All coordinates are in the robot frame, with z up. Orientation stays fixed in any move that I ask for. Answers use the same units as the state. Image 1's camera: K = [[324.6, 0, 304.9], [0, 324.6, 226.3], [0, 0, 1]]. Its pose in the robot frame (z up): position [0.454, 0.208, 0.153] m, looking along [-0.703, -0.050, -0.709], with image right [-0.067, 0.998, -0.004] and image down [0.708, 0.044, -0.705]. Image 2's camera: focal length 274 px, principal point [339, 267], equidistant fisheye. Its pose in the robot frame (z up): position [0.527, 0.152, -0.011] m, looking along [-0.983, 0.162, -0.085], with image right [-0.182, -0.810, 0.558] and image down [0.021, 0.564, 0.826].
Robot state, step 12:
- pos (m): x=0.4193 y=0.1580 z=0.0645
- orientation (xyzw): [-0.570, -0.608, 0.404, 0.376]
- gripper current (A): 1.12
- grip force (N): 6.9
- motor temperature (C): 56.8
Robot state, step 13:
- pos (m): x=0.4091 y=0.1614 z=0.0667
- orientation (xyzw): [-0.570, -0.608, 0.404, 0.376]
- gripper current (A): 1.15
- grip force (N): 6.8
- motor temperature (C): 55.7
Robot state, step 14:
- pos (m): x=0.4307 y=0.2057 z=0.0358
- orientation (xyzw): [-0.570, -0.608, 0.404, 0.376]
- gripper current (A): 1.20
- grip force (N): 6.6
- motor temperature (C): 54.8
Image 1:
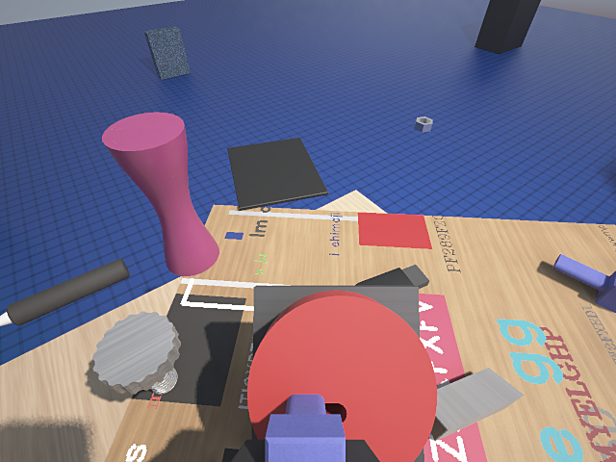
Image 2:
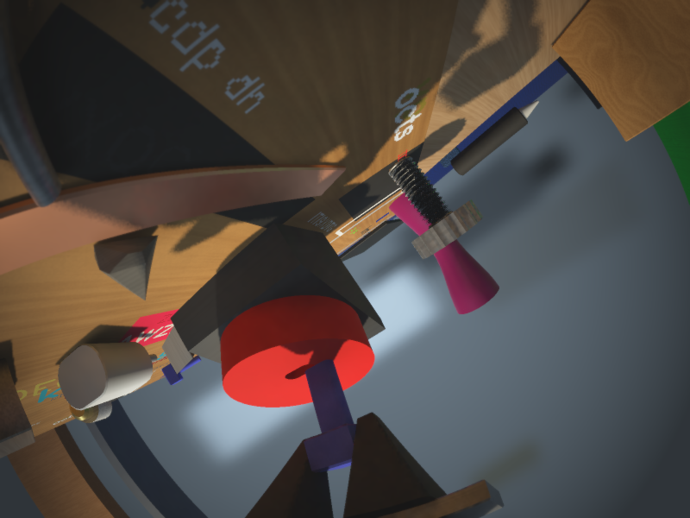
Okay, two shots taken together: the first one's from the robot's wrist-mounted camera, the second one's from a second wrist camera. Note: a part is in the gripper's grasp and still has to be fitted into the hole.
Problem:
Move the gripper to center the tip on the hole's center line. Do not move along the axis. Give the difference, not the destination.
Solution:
x=0.0027 y=0.0083 z=-0.0027

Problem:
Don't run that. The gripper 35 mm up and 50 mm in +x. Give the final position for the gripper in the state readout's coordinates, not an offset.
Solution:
x=0.4807 y=0.2057 z=0.0708

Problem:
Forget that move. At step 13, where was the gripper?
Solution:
x=0.4091 y=0.1614 z=0.0667
